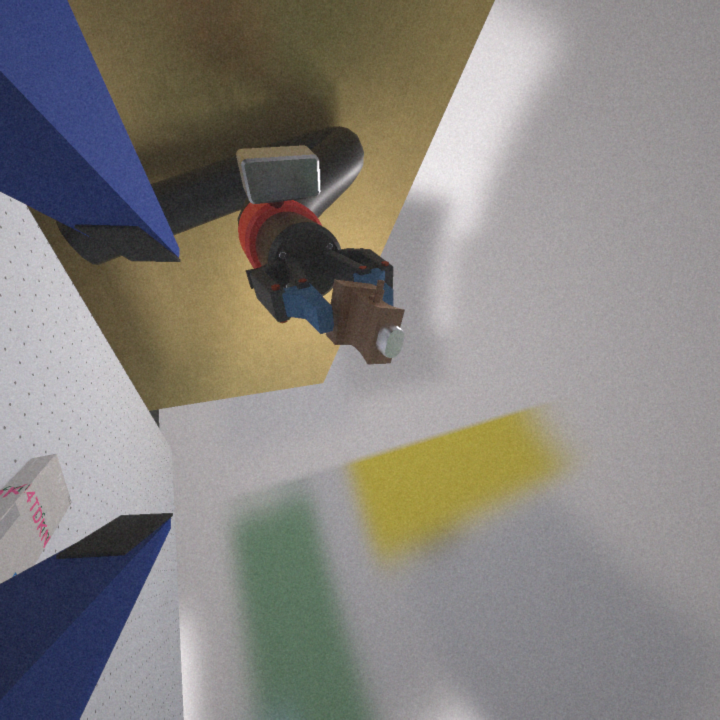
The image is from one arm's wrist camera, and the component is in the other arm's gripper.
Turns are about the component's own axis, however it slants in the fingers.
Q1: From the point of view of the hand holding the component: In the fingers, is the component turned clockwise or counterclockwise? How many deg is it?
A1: counterclockwise, 18°
